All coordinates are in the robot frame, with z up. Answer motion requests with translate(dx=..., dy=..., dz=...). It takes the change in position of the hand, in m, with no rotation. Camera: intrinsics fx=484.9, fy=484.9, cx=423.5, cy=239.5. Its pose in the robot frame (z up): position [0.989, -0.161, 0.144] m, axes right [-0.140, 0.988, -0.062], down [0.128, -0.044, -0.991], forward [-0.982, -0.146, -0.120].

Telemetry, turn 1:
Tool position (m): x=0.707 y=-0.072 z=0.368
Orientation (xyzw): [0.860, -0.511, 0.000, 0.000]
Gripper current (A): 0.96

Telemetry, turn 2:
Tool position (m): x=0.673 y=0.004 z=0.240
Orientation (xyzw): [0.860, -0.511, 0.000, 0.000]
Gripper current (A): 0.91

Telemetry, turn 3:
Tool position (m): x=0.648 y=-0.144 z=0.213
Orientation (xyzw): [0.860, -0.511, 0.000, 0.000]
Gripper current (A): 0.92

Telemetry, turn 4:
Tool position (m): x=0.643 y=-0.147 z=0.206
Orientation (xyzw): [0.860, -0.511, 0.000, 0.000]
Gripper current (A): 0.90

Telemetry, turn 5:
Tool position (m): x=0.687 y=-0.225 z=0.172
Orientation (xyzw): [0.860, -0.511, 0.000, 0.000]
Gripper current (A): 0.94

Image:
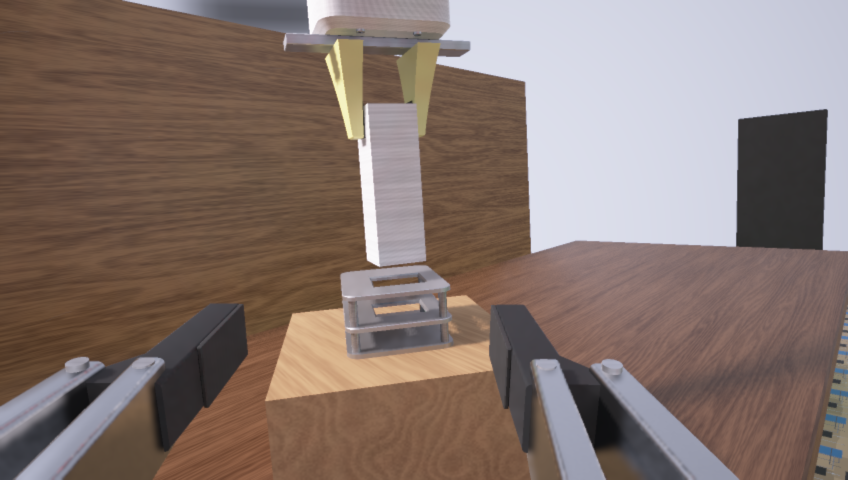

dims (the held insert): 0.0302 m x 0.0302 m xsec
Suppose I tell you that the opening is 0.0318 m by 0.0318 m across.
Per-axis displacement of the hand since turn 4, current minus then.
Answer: x=0.044 y=-0.078 z=-0.034

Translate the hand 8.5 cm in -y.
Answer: translate(dx=0.000, dy=-0.085, dz=0.000)
